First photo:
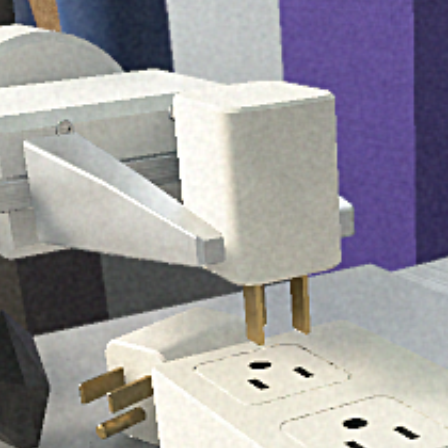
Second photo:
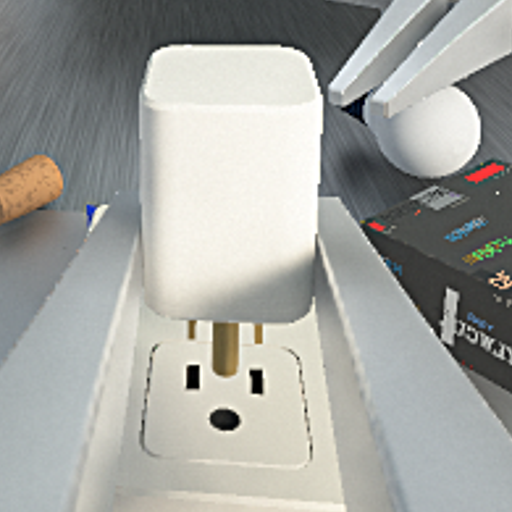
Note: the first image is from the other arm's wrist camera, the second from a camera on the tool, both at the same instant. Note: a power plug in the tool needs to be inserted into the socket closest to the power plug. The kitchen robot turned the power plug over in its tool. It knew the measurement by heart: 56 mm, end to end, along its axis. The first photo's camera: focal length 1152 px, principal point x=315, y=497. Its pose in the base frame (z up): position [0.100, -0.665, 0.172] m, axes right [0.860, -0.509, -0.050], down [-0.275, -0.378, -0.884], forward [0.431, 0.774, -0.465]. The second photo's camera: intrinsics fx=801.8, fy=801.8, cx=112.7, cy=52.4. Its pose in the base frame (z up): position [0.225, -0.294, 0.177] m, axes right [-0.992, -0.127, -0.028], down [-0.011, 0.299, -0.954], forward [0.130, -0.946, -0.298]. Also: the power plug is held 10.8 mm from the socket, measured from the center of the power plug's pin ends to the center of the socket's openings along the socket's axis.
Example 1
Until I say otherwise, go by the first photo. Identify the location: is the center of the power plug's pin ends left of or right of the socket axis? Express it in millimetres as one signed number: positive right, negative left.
+0.2
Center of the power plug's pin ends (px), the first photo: x=269, y=331
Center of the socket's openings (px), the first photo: x=271, y=372
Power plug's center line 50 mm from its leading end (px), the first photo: x=253, y=120
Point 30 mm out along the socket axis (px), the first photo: x=262, y=254
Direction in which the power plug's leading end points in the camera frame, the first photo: [0.05, 0.88, 0.47]
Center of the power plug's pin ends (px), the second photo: x=224, y=350
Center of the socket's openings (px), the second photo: x=224, y=397
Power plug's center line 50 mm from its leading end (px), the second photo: x=228, y=104
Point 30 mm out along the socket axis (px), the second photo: x=226, y=261
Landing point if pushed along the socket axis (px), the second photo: x=224, y=396
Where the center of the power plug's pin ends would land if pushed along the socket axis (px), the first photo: x=271, y=372
